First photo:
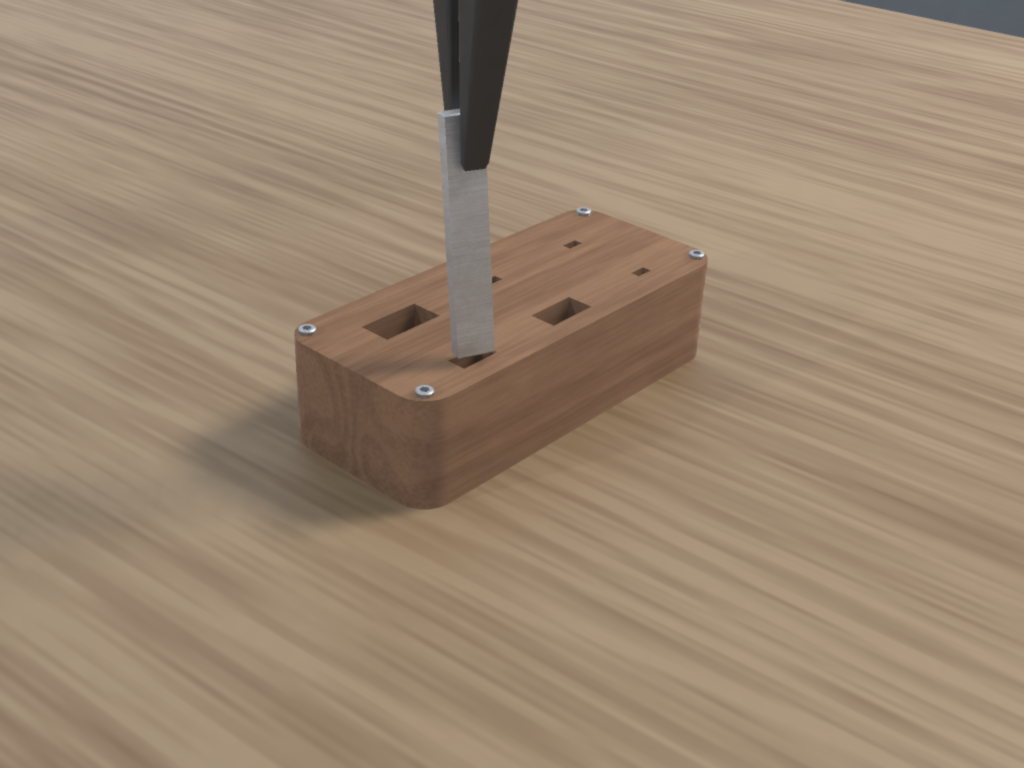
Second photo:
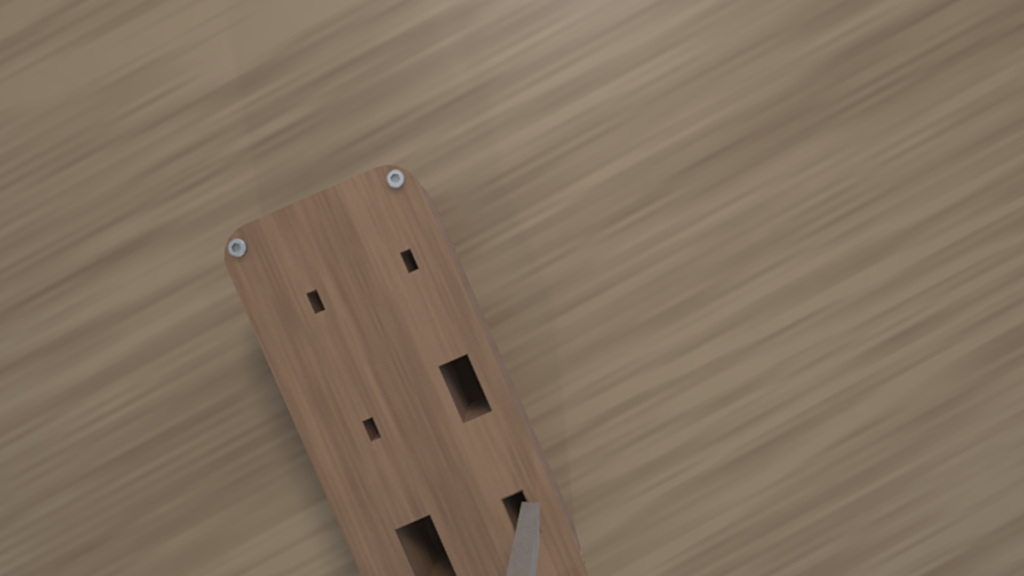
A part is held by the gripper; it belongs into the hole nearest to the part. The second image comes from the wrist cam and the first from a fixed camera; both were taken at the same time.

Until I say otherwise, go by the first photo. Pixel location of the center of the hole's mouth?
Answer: (471, 355)
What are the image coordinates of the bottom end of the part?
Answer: (473, 352)
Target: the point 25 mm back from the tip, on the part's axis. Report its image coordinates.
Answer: (469, 270)
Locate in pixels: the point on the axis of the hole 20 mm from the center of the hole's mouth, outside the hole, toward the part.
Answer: (472, 293)
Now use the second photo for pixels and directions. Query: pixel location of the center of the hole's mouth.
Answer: (520, 516)
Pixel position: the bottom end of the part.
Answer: (530, 521)
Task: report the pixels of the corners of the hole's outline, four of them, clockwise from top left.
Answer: (501, 500), (522, 491), (540, 531), (519, 540)
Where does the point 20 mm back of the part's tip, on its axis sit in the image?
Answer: (525, 552)
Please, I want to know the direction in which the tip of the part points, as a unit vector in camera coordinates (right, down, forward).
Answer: [0.10, -0.04, 0.99]
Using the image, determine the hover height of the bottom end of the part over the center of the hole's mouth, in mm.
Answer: 2.6 mm
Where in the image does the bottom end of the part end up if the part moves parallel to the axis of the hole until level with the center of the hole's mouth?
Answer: (530, 518)
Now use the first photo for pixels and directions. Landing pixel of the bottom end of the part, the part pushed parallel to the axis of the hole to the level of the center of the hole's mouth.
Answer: (473, 360)
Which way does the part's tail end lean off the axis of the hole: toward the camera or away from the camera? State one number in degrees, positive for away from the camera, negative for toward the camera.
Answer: 5
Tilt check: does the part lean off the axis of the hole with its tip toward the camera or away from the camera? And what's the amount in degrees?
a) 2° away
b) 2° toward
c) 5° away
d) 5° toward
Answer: d
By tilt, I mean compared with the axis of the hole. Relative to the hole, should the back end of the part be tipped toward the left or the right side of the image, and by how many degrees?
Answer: Toward the right side, 4 degrees
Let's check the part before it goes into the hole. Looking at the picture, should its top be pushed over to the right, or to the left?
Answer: Right
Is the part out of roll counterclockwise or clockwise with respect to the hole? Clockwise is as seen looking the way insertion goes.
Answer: clockwise
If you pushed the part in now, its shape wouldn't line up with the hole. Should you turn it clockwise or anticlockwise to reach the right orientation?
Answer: Turn it anticlockwise.
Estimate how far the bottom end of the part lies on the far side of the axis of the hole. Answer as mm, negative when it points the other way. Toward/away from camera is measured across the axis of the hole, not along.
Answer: -2.8
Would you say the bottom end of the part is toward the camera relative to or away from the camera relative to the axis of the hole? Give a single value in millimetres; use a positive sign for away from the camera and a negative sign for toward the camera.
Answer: -2.8
